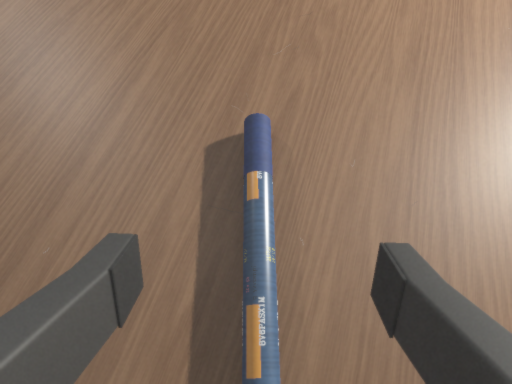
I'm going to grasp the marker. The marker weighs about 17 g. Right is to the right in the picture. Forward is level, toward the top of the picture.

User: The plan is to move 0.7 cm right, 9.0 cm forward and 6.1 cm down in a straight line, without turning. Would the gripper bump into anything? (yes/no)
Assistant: yes
